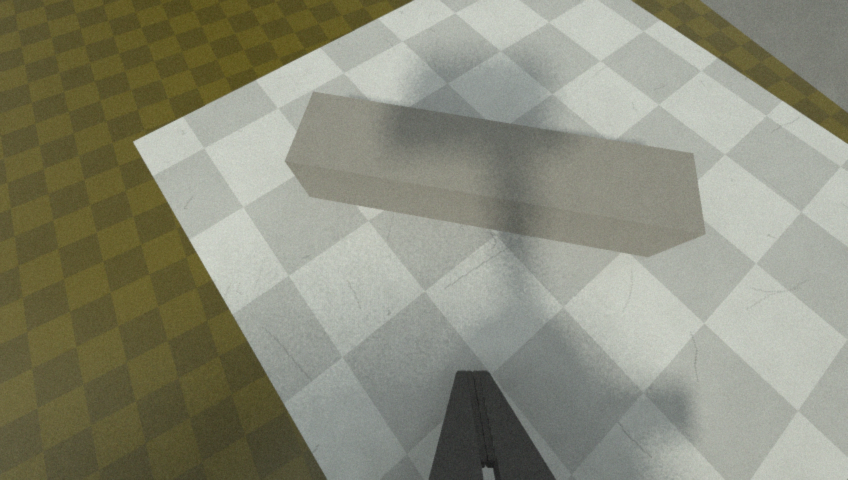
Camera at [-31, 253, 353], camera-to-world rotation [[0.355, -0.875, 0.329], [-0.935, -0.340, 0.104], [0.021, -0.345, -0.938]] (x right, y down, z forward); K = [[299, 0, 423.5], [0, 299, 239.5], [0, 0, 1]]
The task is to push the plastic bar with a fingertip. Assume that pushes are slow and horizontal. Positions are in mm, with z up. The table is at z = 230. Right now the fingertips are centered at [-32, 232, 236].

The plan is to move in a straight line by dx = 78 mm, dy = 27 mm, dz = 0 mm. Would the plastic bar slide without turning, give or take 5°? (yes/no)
no
